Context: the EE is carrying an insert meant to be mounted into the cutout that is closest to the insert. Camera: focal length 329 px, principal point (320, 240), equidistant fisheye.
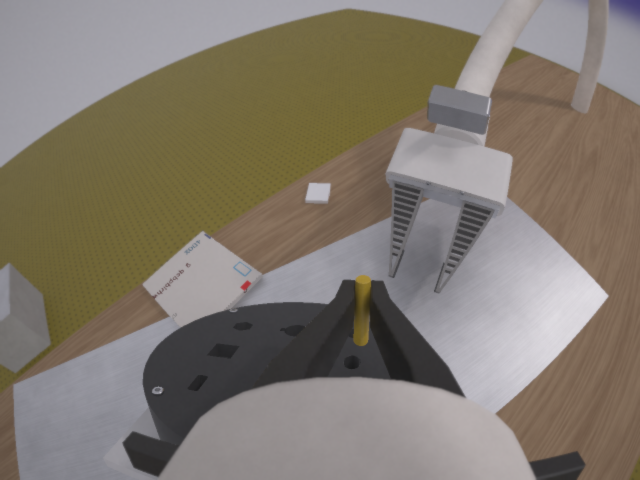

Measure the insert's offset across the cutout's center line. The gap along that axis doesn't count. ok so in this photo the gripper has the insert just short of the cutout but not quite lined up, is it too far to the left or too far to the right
too far to the right

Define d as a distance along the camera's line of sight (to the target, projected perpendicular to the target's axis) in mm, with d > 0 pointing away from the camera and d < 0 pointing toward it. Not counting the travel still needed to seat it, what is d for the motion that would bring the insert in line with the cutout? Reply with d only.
5.5

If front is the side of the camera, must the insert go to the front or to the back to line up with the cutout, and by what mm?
To the back, 5.5 mm.

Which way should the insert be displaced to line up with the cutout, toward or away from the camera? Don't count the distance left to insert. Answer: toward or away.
away
